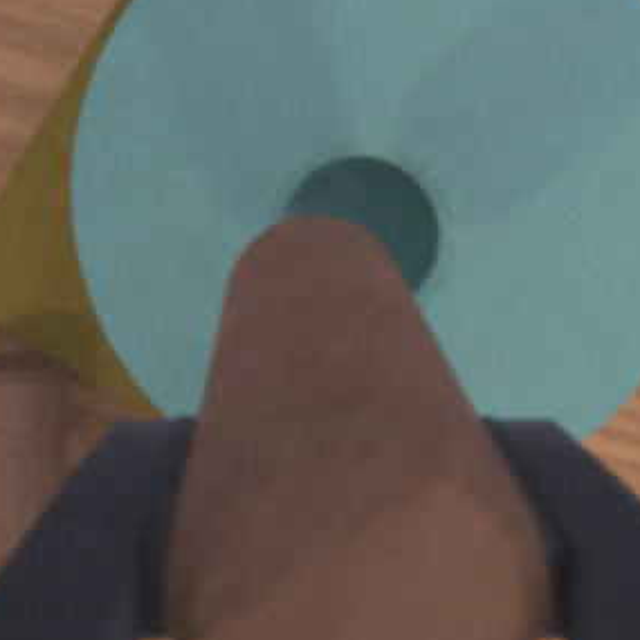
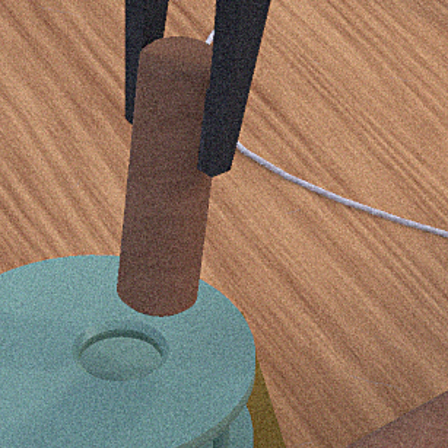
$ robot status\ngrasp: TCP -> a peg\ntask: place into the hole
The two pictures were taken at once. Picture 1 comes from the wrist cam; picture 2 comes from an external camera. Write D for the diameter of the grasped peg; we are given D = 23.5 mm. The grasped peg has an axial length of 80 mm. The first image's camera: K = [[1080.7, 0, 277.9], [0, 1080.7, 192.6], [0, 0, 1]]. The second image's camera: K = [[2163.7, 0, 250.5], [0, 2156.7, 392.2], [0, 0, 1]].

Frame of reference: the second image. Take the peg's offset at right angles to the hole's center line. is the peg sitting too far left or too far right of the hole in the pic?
too far right

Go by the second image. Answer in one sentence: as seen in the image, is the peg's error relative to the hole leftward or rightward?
Its error is rightward.

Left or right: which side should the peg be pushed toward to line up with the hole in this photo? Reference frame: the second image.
left

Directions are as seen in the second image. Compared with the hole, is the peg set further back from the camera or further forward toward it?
Further forward

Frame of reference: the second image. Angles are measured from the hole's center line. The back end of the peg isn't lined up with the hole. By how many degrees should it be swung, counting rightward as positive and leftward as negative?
-6°

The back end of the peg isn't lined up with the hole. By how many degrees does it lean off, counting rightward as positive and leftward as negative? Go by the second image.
+6°

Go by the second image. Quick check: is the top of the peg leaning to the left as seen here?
No.

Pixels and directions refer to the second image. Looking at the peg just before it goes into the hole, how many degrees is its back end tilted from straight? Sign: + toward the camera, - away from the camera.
-3°

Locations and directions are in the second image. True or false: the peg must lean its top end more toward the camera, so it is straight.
True

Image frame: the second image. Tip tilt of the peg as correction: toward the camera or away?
As correction, the tip should be tilted 3° away from the camera.
